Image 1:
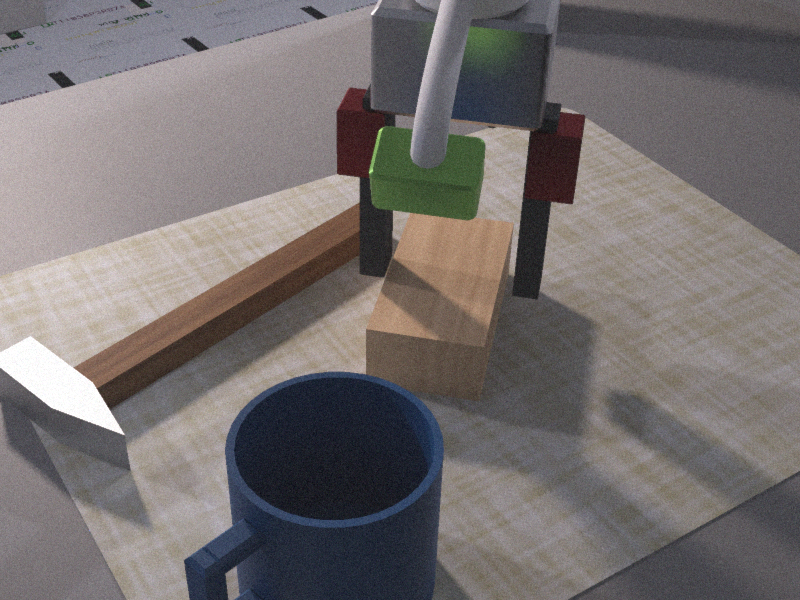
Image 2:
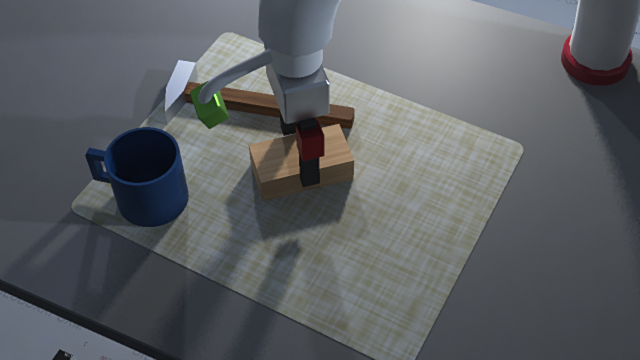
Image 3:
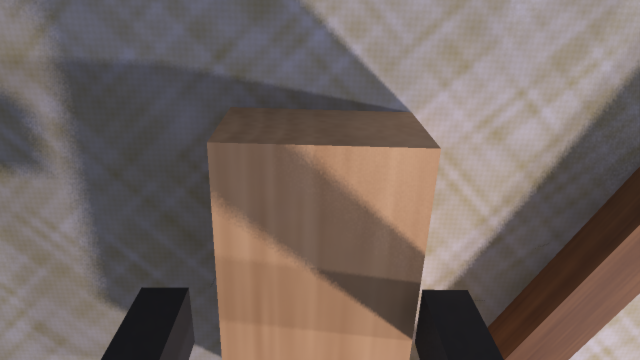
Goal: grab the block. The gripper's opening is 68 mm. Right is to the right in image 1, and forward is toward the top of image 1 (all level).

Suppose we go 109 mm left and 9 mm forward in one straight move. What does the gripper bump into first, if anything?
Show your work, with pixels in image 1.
Path of the gripper's tip: [450, 277] to [247, 263]
Height above the table: 36 mm to 36 mm
After 9 mm, a finger hits the block at [501, 274].
Answer: The block
